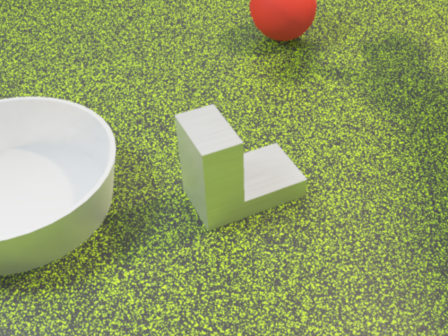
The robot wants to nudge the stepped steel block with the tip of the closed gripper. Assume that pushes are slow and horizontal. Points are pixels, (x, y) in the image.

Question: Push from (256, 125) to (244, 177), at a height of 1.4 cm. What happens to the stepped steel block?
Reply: It slides, and turns clockwise by about 35° (seen from above).
